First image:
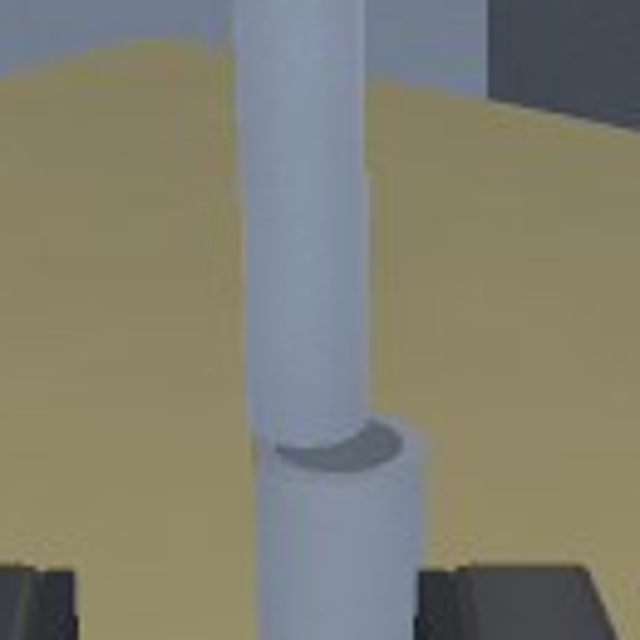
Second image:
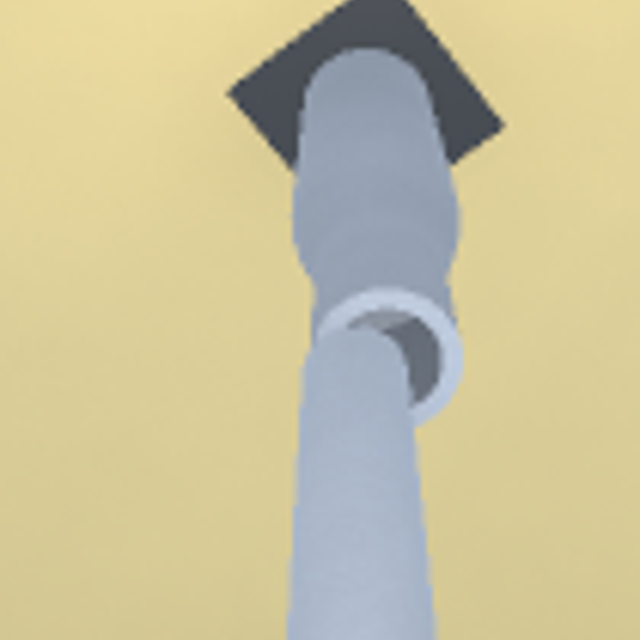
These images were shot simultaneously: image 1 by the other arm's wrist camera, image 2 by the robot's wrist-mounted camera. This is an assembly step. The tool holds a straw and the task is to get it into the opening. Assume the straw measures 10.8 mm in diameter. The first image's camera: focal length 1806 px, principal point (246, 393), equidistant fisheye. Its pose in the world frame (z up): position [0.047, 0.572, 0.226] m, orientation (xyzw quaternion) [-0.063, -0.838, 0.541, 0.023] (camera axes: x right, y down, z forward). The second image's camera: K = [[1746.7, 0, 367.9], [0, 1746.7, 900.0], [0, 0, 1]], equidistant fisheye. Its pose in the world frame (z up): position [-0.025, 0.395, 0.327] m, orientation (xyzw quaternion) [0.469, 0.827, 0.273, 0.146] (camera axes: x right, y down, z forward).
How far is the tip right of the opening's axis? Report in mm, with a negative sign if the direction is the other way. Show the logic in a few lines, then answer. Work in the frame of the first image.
Tip at (306, 420), opening at (338, 443)
Gap along the axis ≈ 1.5 mm
Pushed straight in, it lands at (307, 435)
Its miss has a component of 31.8 px left
Scale that way ≈ 11.09 px/mm
Offset = 31.8 / 11.09 = 2.9 mm
So: -2.9
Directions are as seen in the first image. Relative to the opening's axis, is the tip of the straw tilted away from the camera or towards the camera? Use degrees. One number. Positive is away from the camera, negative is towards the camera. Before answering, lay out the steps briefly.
If it were straight, the straw would be seen about 65° from end-on
It's seen about 65° from end-on
Its back end leans 65 - 65 = 0°
So: 0
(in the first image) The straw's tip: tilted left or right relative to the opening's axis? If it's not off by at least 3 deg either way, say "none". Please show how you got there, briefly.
Tip at (306, 420)
30 mm back along its center line: (300, 98)
If it were straight, that would be at (300, 98)
The difference has a component of 0.0 px left
At about 11.89 px/mm, that's 0.0 / 11.89 = 0.0 mm
Its back end leans asin(0.0 / 30) = 0° that way
So: none
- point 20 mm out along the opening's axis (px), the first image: (336, 232)
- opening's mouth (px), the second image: (386, 361)
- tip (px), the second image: (355, 375)
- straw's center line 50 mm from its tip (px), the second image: (360, 585)
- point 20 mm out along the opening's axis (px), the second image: (391, 429)
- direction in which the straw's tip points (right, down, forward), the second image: [-0.01, -0.59, 0.81]
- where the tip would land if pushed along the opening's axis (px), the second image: (355, 370)
